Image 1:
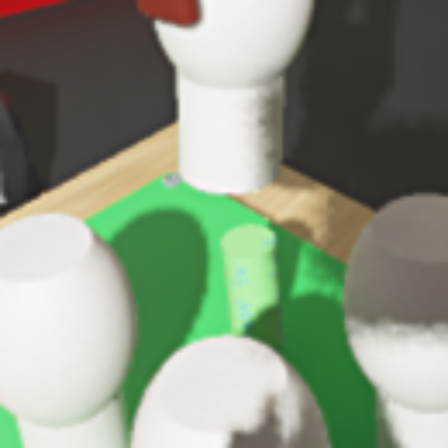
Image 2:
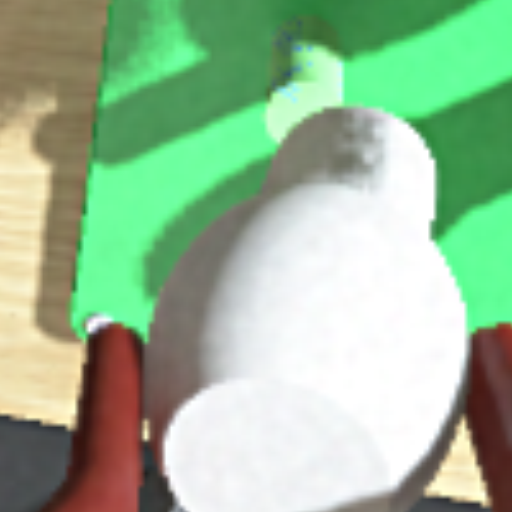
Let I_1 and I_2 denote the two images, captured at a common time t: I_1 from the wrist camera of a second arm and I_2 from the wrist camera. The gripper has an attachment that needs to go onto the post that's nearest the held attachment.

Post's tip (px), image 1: (248, 241)
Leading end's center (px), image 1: (230, 169)
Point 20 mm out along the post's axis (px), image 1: (239, 152)
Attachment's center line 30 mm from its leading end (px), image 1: (232, 7)
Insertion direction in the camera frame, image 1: [0.08, 0.89, 0.45]
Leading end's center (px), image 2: (352, 178)
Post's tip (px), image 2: (304, 118)
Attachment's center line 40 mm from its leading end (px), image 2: (294, 400)
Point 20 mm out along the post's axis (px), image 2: (303, 193)
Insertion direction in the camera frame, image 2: [0.09, -0.45, 0.89]
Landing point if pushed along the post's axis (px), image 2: (348, 103)
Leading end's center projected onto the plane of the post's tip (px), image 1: (240, 261)
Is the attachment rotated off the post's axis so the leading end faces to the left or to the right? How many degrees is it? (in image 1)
Left, 6°
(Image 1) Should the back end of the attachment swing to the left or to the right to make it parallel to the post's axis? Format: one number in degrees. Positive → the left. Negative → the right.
6
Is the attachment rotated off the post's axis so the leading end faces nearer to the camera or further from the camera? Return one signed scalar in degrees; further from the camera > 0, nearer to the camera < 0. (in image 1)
-6
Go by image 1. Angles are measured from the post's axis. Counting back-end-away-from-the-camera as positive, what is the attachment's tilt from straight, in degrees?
6 degrees
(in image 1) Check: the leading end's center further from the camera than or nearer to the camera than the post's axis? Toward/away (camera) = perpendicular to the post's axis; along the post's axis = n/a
Nearer
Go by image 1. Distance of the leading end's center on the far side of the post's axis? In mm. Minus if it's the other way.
-5.5
